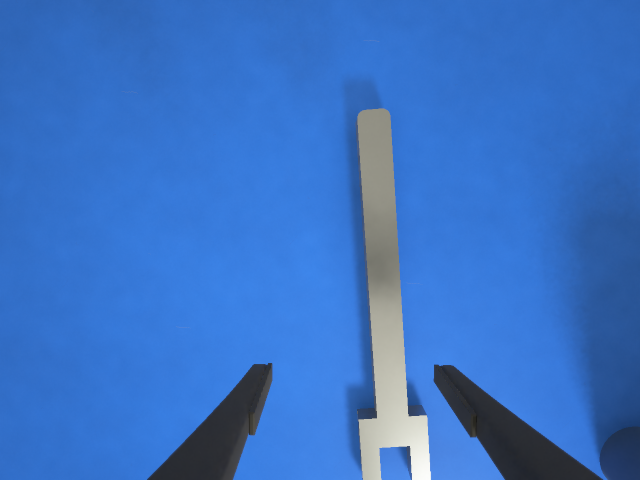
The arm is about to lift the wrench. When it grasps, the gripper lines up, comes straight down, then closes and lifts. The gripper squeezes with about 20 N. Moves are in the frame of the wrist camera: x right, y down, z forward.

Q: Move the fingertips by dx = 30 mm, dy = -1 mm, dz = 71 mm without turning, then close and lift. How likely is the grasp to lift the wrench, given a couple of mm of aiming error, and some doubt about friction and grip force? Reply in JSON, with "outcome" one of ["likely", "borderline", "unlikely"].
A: {"outcome": "likely"}

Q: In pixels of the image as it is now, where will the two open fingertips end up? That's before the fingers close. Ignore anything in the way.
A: [335, 325] and [441, 326]
